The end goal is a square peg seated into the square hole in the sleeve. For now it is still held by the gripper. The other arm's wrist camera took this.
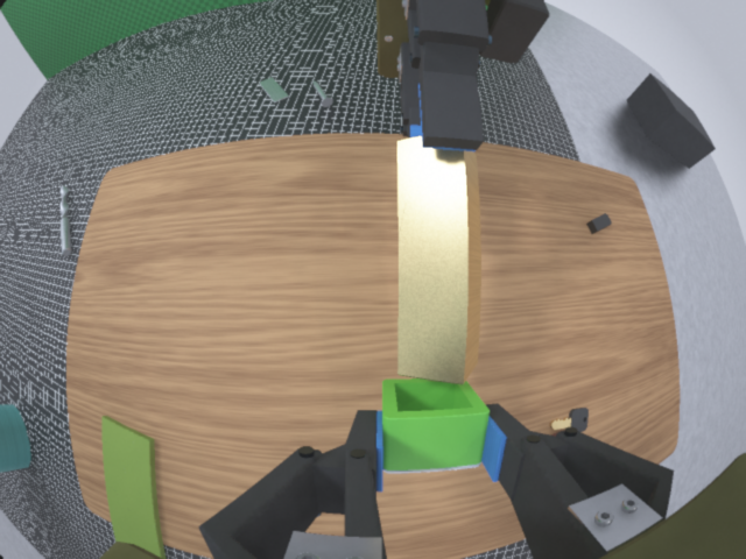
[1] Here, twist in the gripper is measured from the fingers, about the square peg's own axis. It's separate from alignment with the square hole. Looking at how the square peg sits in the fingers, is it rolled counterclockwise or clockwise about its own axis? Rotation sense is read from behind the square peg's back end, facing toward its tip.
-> Clockwise

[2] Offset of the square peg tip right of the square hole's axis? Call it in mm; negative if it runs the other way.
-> 3.6

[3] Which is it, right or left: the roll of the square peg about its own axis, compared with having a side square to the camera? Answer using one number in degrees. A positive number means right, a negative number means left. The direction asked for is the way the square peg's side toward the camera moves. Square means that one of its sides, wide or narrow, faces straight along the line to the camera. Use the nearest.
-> -17

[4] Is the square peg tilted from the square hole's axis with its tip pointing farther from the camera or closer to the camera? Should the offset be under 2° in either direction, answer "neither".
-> neither

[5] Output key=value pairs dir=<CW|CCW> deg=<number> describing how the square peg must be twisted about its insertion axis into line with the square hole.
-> dir=CCW deg=29

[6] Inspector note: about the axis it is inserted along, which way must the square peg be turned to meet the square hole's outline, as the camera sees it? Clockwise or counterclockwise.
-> counterclockwise

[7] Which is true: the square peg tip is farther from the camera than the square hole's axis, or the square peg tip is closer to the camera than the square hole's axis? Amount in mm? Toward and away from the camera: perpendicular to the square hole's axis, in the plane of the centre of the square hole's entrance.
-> 4.9 mm farther

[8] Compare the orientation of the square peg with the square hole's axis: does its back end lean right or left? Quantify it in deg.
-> 0°

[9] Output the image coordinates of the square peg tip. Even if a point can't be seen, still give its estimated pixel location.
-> (440, 370)

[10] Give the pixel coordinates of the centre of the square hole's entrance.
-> (430, 394)

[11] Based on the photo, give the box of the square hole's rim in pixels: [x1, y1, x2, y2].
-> [394, 380, 473, 411]

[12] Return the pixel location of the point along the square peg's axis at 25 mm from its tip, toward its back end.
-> (442, 311)

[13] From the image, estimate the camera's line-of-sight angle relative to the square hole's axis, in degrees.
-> 66

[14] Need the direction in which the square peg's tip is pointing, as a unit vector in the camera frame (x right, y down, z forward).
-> [0.00, 1.00, 0.03]

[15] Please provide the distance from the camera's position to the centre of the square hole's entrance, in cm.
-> 12.3 cm

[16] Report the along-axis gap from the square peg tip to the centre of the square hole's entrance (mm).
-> 9.2

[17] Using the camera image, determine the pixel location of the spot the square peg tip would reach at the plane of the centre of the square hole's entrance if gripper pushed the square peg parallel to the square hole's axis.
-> (439, 390)

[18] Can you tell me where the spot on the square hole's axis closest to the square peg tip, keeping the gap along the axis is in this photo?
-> (431, 374)
